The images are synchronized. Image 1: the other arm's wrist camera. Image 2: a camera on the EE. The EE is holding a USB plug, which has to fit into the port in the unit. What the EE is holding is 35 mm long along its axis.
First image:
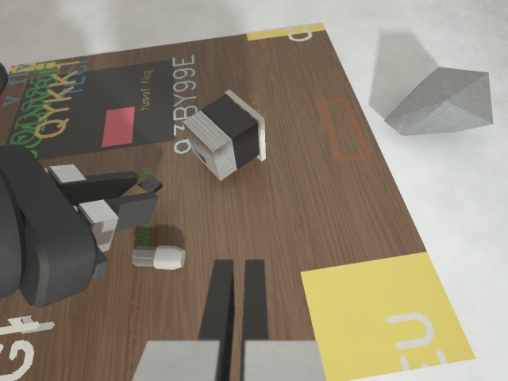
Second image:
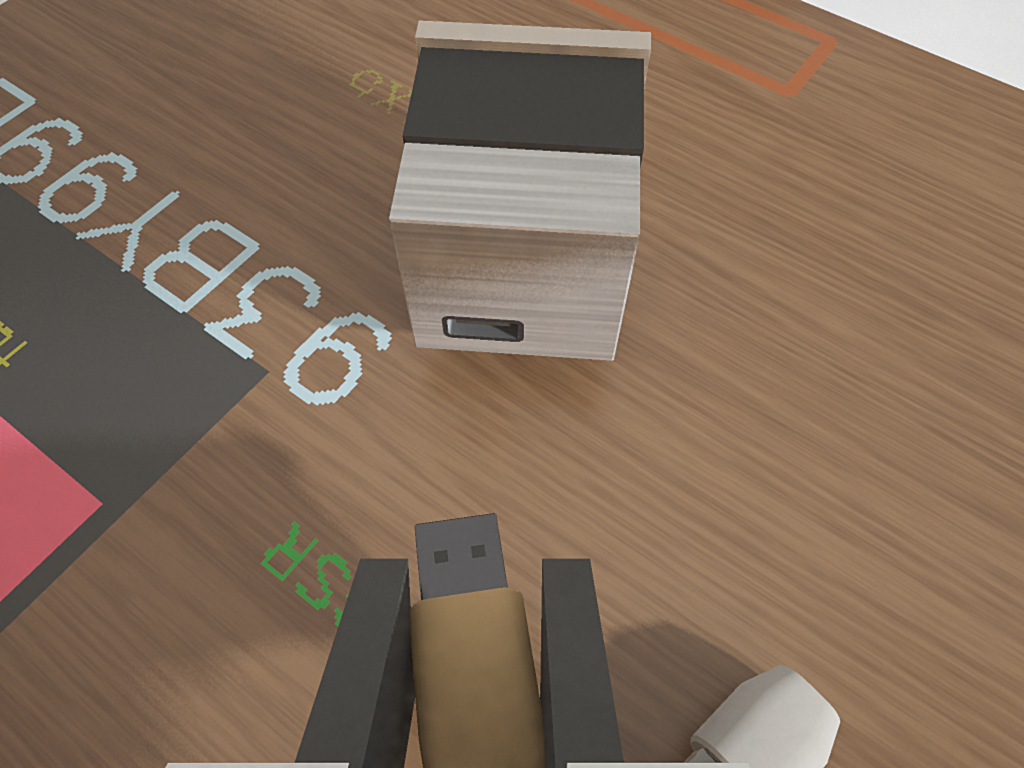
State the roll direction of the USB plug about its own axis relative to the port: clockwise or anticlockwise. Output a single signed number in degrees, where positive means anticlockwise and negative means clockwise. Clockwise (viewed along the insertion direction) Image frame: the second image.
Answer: 0
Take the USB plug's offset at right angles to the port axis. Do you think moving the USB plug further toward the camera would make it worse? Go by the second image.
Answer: Yes
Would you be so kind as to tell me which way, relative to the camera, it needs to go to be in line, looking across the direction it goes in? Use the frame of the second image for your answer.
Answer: Away from the camera
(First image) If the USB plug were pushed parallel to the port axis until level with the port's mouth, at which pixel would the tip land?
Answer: [199, 152]
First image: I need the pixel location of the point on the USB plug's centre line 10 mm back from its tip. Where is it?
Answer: [145, 189]
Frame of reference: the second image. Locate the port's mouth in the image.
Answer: [483, 329]
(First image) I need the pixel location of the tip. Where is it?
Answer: [156, 180]
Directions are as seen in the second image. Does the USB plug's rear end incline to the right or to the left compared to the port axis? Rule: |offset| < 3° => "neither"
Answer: right
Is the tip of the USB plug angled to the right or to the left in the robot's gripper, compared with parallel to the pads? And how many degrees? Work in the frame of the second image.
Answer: 9° left
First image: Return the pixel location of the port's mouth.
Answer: [200, 155]
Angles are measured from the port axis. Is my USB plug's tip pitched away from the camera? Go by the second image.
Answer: Yes.
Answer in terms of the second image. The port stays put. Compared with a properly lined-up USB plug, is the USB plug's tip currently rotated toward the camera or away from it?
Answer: The tip is rotated 8° away from the camera.
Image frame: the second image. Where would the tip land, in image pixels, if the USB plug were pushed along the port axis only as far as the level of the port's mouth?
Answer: [481, 316]
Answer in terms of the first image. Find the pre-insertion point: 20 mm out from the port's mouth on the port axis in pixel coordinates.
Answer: [178, 170]
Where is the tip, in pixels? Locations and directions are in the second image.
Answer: [456, 524]
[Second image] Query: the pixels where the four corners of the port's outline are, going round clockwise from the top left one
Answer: [447, 318], [518, 323], [518, 339], [449, 334]
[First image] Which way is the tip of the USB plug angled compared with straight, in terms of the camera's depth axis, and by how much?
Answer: Away from the camera, 13°
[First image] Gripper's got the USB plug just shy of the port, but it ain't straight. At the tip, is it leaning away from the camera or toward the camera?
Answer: Away
